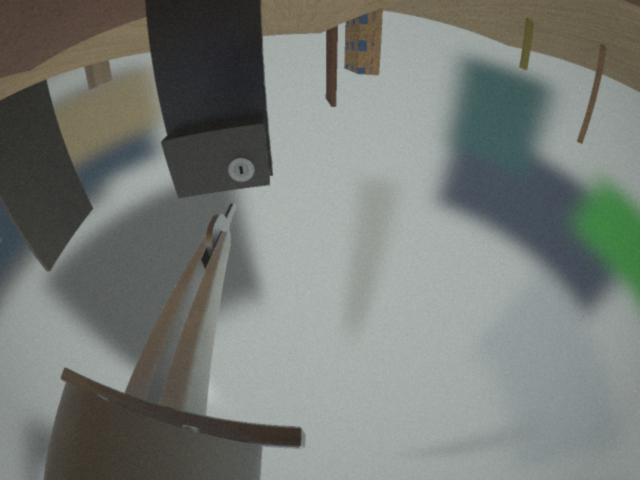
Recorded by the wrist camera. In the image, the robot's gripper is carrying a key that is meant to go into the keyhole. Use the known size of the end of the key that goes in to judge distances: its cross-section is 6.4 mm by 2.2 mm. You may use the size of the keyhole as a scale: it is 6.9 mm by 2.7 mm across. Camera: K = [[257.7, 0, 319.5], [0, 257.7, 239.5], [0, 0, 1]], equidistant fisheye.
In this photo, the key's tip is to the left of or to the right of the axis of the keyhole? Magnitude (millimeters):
0.7 mm left

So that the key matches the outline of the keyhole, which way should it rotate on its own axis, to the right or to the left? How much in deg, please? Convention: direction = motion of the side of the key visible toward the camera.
Hard to tell from this view: somewhere between 6 degrees left and 26 degrees right. I'd look again from closer, or from another side.

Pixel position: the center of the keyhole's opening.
[241, 170]

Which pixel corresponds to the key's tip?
[234, 204]

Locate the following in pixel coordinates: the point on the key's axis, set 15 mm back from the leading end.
[227, 220]

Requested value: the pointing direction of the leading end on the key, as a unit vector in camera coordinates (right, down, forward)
[0.00, -0.67, 0.74]

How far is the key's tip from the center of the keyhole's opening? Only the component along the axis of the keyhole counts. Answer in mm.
50.5 mm
